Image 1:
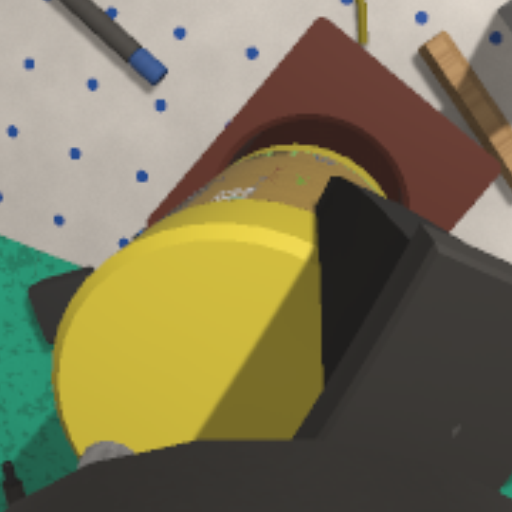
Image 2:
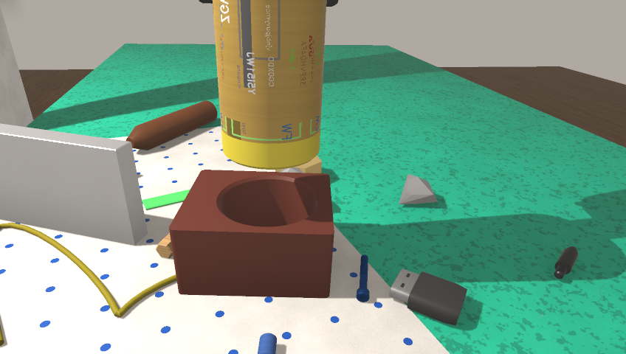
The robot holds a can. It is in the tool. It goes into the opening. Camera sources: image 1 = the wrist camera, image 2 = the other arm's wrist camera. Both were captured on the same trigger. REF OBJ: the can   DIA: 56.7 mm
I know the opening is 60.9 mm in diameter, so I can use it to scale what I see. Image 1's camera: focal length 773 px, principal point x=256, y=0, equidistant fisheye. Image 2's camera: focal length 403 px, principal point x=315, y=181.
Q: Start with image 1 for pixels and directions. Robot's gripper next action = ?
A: Shift the can 1.9 mm up in the image. Then guide it straight in.

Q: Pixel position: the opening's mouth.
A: x=307, y=214

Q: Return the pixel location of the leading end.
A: x=295, y=244

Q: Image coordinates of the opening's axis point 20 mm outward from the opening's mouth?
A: x=302, y=228

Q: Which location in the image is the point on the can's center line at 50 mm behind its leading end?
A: x=273, y=298

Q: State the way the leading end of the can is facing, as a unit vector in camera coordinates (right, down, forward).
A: [0.15, 0.07, 0.99]

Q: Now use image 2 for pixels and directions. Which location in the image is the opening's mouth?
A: x=269, y=198

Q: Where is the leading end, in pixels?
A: x=271, y=150

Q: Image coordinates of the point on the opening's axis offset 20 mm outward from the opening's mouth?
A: x=268, y=169

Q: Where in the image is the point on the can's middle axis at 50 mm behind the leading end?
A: x=270, y=64

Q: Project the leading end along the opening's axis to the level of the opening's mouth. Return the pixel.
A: x=272, y=197

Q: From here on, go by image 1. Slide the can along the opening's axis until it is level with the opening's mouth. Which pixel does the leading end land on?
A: x=305, y=220
